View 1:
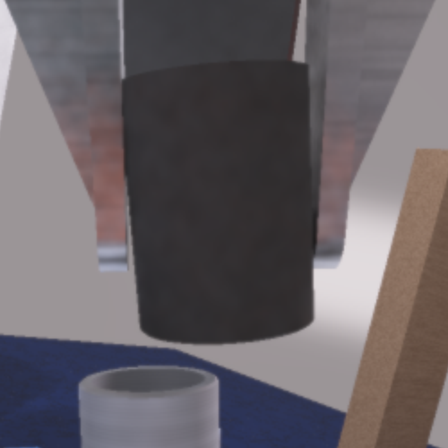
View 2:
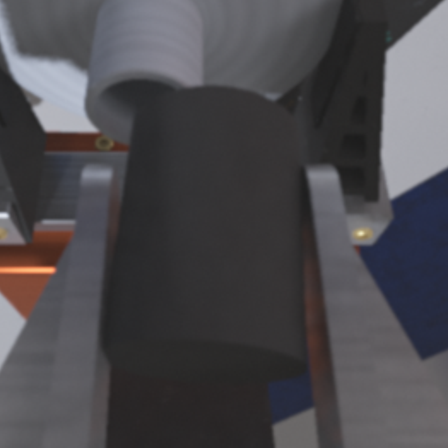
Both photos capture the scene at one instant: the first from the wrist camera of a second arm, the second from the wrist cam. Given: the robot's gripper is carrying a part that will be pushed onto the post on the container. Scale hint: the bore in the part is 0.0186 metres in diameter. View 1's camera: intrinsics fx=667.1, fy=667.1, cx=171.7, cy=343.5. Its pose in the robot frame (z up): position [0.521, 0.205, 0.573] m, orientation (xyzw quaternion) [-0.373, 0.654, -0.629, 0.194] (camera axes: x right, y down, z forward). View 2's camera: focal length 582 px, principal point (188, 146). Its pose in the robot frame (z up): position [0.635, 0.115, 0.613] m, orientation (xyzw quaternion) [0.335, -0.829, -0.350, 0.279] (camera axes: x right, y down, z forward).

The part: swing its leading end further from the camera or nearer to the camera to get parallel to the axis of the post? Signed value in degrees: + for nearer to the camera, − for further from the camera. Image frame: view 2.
-6
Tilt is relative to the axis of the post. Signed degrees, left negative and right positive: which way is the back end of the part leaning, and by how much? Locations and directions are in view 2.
-3°
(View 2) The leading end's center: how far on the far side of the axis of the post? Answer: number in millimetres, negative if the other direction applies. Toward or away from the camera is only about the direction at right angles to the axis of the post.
-3.5
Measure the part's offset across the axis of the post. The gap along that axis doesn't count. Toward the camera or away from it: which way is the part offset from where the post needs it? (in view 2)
Toward
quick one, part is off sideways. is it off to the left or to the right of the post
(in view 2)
to the right
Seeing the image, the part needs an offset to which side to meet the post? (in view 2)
The left
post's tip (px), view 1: (148, 379)
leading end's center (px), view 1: (226, 322)
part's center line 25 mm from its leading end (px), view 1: (214, 117)
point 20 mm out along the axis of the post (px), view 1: (143, 215)
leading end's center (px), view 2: (214, 134)
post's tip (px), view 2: (143, 112)
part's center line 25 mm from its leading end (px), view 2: (204, 322)
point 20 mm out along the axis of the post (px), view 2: (133, 234)
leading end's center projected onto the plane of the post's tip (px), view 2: (214, 98)
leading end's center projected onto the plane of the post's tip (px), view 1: (227, 371)
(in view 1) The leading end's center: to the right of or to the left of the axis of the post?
right
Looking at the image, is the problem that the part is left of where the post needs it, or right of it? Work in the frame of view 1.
It's right of it.
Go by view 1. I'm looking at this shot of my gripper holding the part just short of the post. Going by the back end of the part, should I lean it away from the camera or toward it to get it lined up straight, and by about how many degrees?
Away from the camera, 6°
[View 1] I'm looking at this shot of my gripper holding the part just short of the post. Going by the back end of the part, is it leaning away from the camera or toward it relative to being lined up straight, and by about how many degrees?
Toward the camera, 6°
